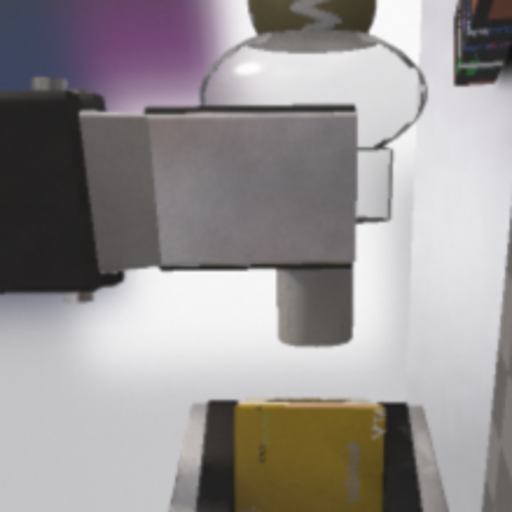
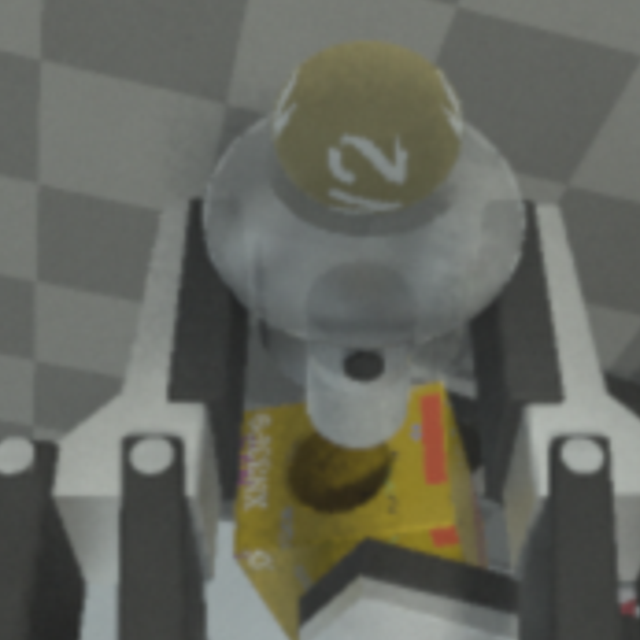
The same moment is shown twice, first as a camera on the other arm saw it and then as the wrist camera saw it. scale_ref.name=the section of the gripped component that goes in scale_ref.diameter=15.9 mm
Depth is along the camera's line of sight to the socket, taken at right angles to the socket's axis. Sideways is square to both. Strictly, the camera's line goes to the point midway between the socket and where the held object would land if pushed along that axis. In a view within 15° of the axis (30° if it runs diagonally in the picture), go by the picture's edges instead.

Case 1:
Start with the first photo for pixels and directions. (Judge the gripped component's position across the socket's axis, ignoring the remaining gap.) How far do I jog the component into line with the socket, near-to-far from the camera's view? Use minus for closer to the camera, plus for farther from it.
+6 mm
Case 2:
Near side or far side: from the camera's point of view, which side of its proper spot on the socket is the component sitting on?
Near side
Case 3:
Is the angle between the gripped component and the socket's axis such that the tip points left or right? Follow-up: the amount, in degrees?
right, 1°
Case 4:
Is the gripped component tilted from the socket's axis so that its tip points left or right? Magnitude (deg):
right, 1°
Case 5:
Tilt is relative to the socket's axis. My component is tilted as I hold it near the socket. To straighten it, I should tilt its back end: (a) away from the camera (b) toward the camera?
a
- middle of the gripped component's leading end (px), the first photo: (315, 339)
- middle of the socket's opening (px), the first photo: (307, 400)
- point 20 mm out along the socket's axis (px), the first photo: (308, 308)
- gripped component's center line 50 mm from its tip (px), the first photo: (313, 63)
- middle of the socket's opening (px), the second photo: (338, 463)
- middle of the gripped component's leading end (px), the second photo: (357, 407)
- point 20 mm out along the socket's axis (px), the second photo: (307, 395)
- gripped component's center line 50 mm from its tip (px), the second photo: (365, 182)
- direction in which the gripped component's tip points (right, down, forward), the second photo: [-0.04, 0.62, 0.78]
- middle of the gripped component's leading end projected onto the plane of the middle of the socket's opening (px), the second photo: (375, 451)
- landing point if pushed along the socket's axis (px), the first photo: (314, 402)
